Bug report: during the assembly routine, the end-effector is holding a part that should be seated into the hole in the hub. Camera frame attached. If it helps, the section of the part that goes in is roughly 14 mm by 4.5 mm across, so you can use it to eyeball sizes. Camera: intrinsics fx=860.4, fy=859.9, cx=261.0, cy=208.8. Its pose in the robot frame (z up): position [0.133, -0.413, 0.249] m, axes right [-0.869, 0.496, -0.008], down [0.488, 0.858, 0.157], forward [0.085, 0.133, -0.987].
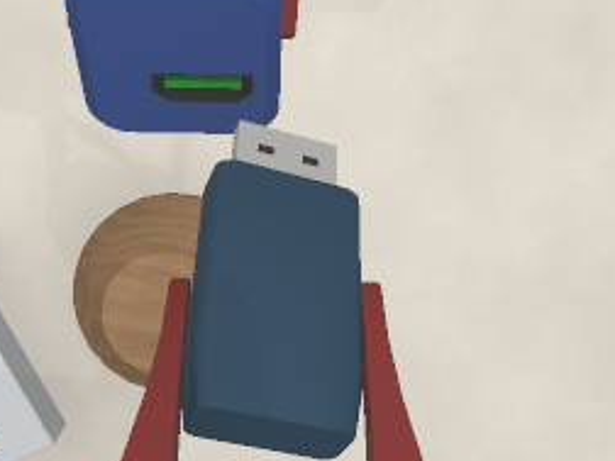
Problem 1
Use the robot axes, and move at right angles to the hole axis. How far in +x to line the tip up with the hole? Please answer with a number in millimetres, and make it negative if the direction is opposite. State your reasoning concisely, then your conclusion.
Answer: Move right ≈ -11.9 mm, along [-0.84, 0.54, -0.03]
Move away from the camera ≈ 1.4 mm, along [0.42, 0.62, -0.67]
x: -11.9 × -0.84 + 1.4 × 0.42 = 10.6 mm
=> 10.6

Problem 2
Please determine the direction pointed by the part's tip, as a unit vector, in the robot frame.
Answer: [-0.38, -0.57, -0.73]

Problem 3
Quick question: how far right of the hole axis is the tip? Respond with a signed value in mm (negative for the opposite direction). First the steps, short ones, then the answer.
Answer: Tip at (283, 142), hole at (202, 88)
Gap along the axis ≈ 11.3 mm
Pushed straight in, it lands at (284, 85)
Its miss has a component of 81.3 px right
Scale that way ≈ 6.84 px/mm
Offset = 81.3 / 6.84 = 11.9 mm
=> 11.9

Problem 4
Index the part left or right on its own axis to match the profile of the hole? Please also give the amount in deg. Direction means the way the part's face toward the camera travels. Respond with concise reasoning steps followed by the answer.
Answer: Across its tip, its midline runs from (235, 129) to (331, 154)
Matched to the hole, that would run from (232, 140) to (334, 144)
So it's rolled about 18° right
=> left, 18°

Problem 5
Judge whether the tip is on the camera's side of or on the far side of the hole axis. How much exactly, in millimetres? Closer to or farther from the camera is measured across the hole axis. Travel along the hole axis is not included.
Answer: camera's side, 1.4 mm

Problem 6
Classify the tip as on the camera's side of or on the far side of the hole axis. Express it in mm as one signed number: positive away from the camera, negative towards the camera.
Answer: -1.4

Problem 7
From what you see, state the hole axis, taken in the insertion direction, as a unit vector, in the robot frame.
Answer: [-0.34, -0.57, -0.74]

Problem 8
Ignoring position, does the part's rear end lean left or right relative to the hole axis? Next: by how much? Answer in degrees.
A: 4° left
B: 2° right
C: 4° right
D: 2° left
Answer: D

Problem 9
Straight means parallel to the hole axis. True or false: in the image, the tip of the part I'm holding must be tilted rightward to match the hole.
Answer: False

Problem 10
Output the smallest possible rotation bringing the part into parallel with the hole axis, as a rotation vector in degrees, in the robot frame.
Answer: [0, -2, 1]

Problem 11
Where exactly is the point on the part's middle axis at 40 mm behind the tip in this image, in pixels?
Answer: (270, 413)

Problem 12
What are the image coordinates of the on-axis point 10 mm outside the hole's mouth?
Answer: (198, 137)

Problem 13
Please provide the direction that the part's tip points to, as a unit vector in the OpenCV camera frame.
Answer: [0.05, -0.79, 0.62]

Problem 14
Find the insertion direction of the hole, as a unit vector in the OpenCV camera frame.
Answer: [0.02, -0.78, 0.63]
